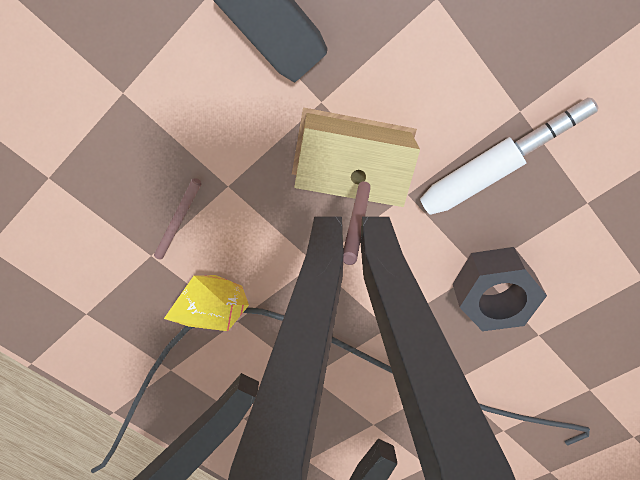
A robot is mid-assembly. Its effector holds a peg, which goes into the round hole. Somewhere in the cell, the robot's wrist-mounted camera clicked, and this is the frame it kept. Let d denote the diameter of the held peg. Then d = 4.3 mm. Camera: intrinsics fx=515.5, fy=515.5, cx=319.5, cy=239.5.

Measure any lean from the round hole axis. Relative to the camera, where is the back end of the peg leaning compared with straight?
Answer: Away from the camera
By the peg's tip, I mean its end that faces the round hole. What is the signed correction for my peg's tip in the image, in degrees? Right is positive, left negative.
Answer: -10°
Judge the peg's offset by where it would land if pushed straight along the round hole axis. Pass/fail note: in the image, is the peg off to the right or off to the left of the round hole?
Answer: Off to the right
